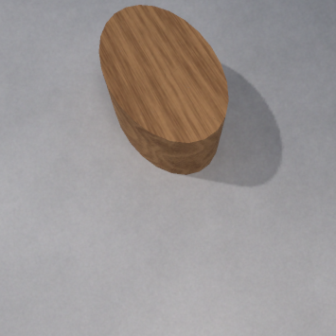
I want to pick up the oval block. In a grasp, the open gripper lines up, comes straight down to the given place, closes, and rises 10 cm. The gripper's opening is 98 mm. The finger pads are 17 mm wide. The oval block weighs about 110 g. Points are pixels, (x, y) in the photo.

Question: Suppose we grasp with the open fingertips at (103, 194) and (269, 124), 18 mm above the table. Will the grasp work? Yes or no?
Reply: No
